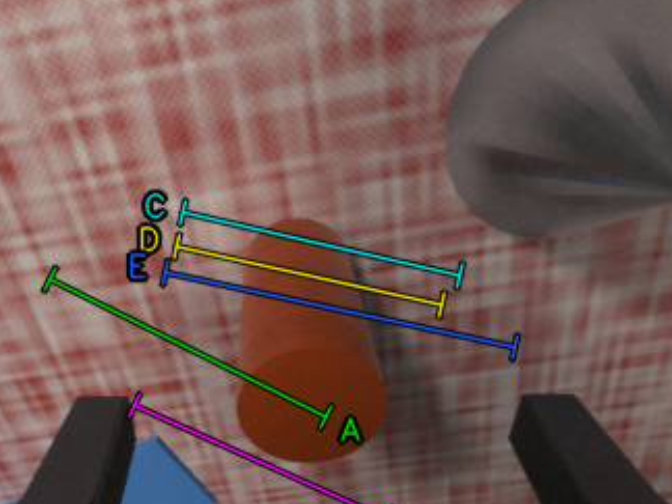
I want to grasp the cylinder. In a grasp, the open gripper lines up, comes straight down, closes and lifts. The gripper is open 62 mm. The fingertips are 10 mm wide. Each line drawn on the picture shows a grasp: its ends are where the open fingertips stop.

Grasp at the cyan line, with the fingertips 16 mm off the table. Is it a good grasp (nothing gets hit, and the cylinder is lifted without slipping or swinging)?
No
